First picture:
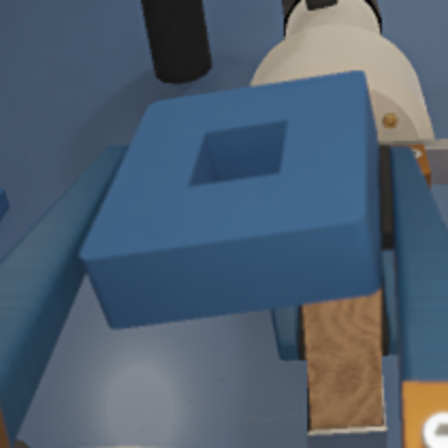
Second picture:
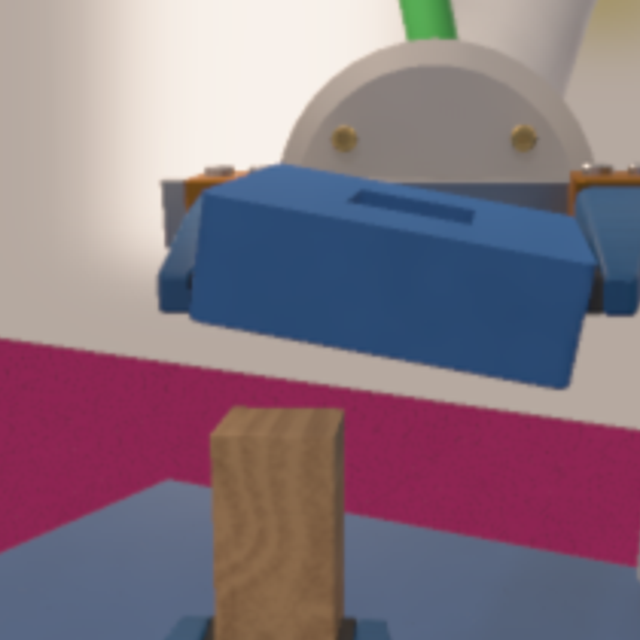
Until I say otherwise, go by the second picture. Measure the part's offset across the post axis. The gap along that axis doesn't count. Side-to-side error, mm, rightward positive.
15.1 mm

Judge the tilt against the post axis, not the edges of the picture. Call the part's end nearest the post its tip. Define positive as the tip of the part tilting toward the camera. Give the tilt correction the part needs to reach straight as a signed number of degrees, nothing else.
5

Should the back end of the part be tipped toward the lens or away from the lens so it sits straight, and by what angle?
Away from the lens, 5°

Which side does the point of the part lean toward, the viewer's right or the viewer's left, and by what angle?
The viewer's left, 9°

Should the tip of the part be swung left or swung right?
It should be swung right.

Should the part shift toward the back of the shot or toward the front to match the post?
Toward the front

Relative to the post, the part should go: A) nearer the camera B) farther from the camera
A

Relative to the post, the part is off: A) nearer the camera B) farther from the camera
B
